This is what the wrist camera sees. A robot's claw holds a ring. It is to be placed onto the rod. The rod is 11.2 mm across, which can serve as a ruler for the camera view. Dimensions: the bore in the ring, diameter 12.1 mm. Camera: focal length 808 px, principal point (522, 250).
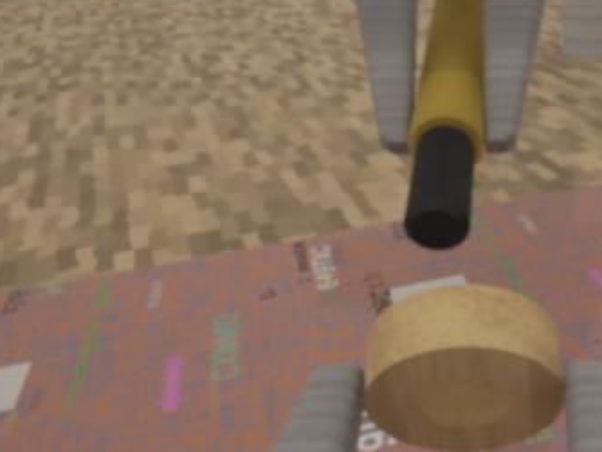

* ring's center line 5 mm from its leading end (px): (464, 373)
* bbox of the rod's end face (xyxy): [411, 209, 461, 249]
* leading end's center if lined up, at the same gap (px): (421, 358)
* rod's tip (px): (436, 230)
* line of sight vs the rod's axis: 38°
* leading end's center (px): (464, 342)
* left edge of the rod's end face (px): (411, 227)
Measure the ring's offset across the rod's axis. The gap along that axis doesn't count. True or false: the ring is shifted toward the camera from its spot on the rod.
True
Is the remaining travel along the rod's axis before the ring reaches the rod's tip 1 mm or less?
no
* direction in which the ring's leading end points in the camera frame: [-0.06, -0.75, 0.66]
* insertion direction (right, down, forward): [-0.01, -0.63, 0.77]
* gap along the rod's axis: 29.1 mm
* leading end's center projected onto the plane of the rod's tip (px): (472, 215)
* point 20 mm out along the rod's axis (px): (426, 312)
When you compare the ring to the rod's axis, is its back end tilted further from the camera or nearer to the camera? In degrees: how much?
further, 9°
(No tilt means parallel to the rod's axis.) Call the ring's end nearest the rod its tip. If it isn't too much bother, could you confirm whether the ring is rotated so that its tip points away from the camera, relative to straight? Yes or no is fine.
No
